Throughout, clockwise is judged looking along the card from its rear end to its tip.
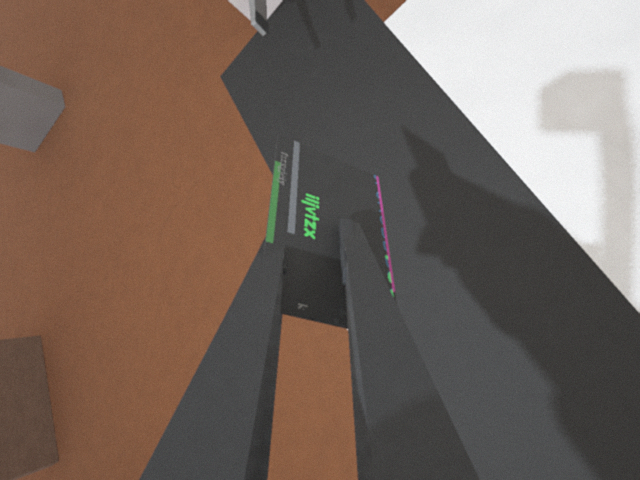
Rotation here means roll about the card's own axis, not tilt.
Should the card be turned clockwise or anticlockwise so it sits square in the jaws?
Anticlockwise
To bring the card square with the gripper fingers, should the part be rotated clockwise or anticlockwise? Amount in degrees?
28° anticlockwise
